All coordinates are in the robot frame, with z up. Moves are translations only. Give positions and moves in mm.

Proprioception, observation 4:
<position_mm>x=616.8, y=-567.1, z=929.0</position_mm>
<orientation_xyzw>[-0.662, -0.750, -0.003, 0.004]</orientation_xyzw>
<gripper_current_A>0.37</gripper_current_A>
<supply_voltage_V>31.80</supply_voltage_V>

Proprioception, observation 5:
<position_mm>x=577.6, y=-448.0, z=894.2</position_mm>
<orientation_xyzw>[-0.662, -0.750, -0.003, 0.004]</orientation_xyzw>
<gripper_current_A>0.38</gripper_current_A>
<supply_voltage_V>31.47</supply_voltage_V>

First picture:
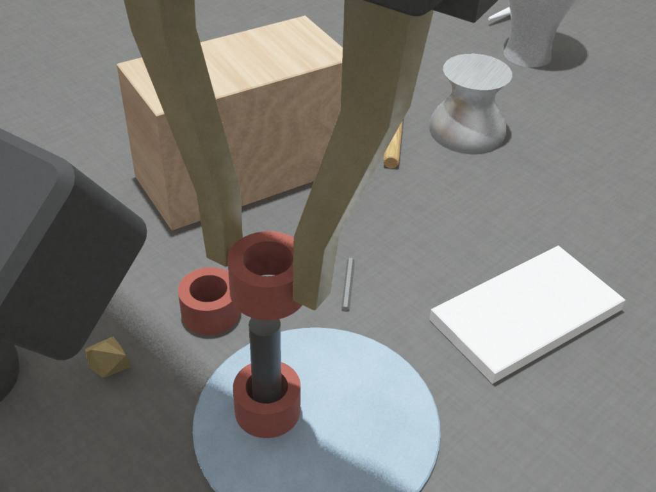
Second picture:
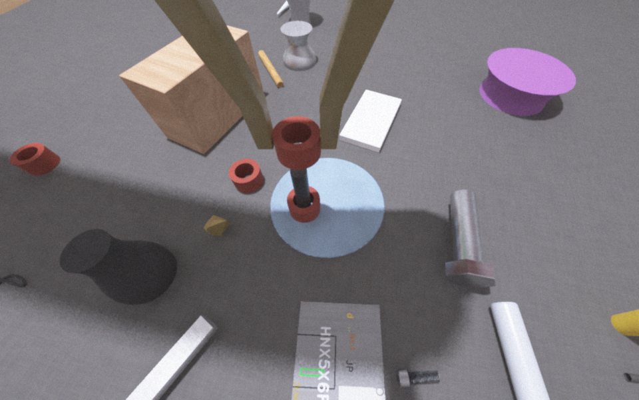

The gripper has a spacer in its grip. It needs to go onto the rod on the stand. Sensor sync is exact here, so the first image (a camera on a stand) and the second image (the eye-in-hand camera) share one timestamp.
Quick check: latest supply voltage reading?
31.47 V
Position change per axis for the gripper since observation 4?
x=-39.2, y=119.1, z=-34.8
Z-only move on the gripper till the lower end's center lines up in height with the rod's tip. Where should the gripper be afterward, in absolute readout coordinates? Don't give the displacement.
x=577.6, y=-448.0, z=876.1
